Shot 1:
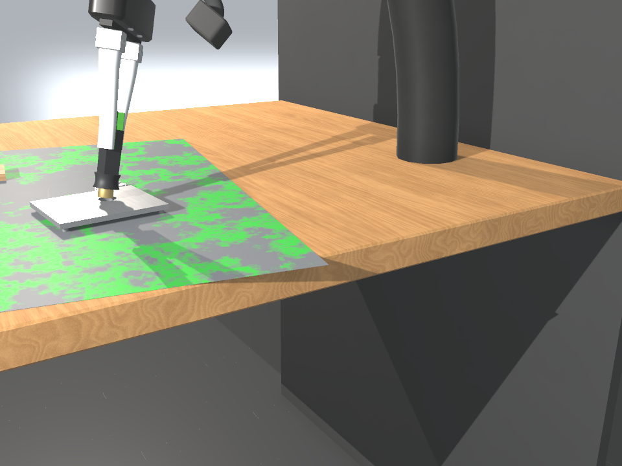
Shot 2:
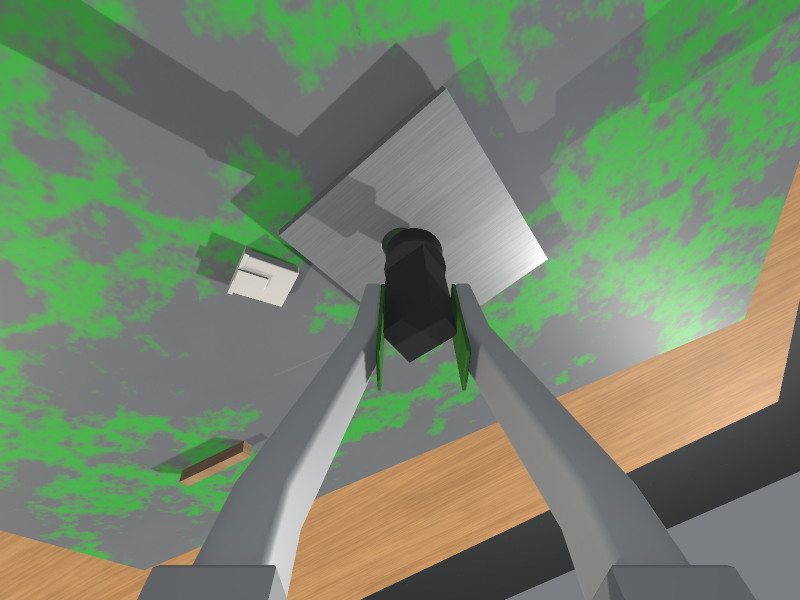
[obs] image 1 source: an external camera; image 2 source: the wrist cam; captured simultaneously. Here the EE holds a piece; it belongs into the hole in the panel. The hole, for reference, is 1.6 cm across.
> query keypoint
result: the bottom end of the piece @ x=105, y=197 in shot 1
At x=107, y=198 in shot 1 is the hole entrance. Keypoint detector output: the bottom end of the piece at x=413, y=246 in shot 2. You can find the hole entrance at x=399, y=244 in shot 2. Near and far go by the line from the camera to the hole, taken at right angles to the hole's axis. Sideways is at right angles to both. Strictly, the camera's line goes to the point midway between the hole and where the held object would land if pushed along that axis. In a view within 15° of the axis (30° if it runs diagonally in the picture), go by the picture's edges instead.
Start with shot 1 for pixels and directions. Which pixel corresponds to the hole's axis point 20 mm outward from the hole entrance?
x=105, y=178
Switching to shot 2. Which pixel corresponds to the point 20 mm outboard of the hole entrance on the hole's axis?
x=410, y=269
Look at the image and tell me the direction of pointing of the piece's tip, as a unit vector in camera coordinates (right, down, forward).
[0.00, -0.52, 0.85]
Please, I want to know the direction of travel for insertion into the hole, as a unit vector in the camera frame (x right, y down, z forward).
[-0.22, -0.62, 0.76]
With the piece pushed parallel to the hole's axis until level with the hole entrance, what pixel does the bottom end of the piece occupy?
x=411, y=243
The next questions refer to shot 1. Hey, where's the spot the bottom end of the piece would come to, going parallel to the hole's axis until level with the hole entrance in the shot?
x=105, y=200
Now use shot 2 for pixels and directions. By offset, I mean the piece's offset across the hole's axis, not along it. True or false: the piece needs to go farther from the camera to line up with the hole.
False
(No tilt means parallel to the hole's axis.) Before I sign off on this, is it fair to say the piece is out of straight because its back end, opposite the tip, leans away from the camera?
No
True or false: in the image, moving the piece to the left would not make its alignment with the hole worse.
True
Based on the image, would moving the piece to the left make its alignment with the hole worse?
No
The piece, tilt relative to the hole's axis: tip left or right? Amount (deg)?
right, 9 degrees
